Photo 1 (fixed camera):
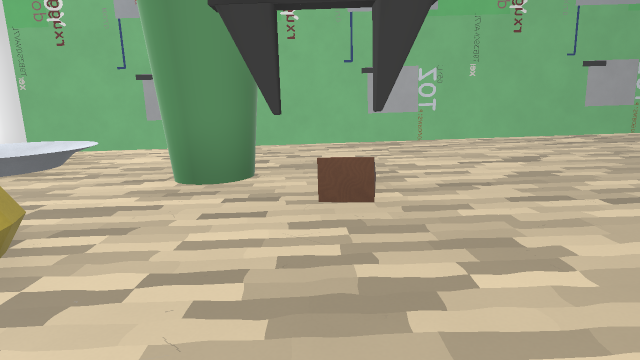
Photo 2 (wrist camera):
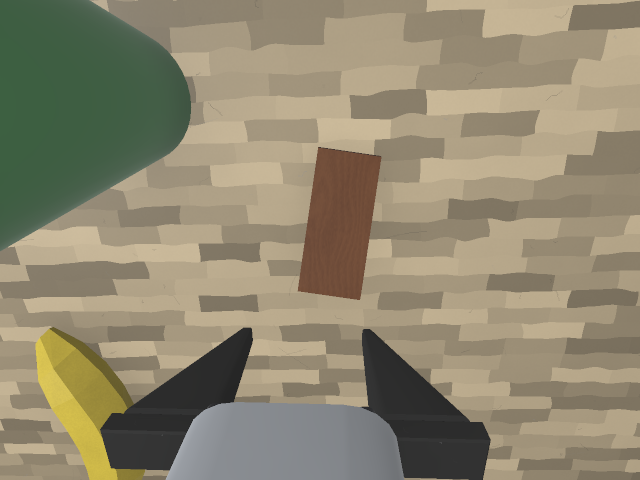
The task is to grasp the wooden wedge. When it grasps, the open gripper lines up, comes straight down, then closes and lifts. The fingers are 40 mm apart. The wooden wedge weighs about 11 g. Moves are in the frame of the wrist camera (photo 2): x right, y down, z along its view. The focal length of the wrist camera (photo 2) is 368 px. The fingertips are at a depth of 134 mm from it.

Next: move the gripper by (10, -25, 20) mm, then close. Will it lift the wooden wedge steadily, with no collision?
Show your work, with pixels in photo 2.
Open fingertips: (285, 263) and (381, 264)
Their height above the table: 13 mm
Way in: clear.
The fingers overlap it by 6 mm from their tips.
Width at the pads: 26 mm
Once gripped, the pads press on it about 10° from head-on.
Weight: about 11 g
Center of mass: (336, 236), 10 mm horizontally from the middle of where it's gripped
The pads can hold that.
Answer: Yes
